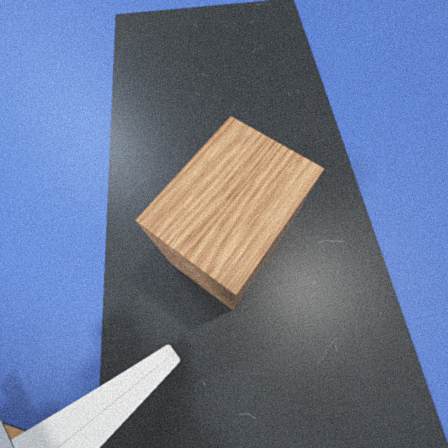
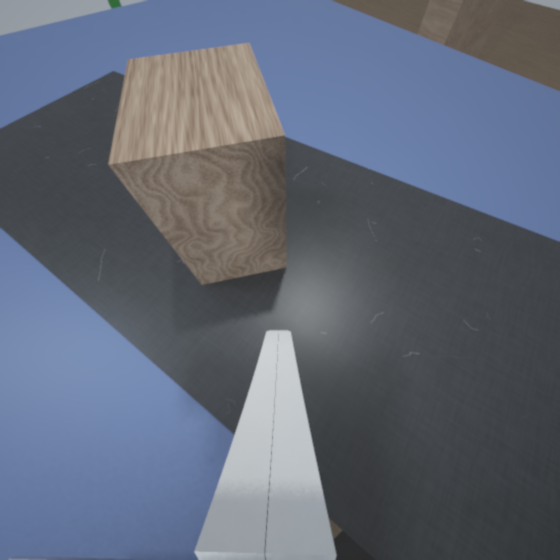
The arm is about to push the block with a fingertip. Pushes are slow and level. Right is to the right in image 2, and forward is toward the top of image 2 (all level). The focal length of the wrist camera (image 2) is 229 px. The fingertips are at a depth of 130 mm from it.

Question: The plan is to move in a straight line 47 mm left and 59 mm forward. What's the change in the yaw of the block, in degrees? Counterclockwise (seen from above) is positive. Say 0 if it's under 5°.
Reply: -21
